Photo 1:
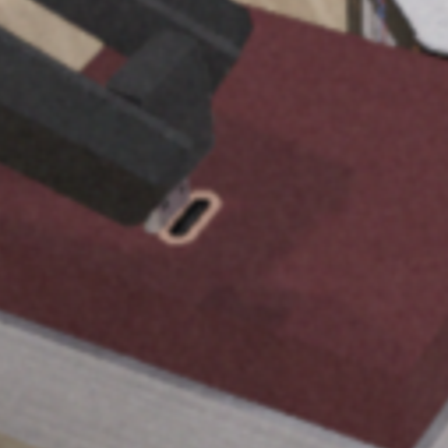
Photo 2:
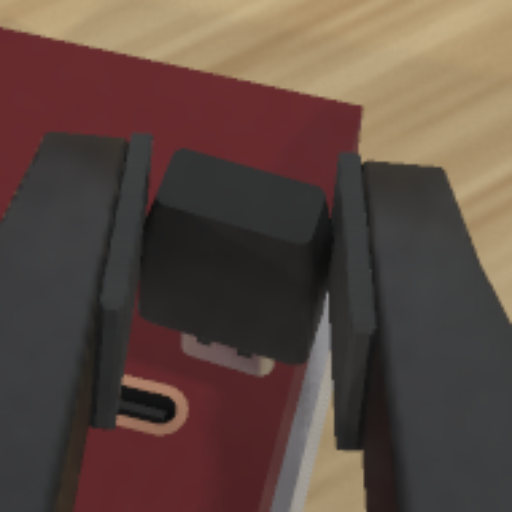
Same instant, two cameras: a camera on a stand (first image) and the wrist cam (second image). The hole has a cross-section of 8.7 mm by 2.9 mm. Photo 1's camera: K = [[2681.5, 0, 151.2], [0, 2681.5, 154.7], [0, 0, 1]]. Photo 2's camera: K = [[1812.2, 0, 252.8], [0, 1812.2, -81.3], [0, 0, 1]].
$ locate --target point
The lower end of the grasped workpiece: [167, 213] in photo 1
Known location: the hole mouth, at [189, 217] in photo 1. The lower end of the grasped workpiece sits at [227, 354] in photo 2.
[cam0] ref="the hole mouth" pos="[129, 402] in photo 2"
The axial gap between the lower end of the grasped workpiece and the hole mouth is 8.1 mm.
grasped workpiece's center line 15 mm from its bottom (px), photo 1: [158, 122]
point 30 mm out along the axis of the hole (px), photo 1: [170, 32]
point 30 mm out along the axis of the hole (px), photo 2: [121, 218]
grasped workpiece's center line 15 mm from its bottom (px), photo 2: [235, 261]
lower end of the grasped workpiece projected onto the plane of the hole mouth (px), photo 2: [225, 399]
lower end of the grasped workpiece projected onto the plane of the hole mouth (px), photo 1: [172, 261]

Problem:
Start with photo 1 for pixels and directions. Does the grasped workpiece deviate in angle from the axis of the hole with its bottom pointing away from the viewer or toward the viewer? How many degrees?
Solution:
2° away

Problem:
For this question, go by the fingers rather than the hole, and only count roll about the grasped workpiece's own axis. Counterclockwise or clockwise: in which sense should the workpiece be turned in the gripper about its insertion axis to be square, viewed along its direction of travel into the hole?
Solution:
Counterclockwise

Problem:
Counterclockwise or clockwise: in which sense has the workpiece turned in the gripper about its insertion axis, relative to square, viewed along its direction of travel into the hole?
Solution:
Clockwise

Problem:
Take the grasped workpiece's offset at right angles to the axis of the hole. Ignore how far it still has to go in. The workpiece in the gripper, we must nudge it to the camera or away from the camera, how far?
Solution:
Away from the camera, 8.2 mm.

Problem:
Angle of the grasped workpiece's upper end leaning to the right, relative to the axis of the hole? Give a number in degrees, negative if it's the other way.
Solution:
0

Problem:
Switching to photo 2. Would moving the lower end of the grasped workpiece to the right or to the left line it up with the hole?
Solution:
left

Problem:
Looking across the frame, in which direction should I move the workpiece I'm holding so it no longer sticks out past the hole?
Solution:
To the left.
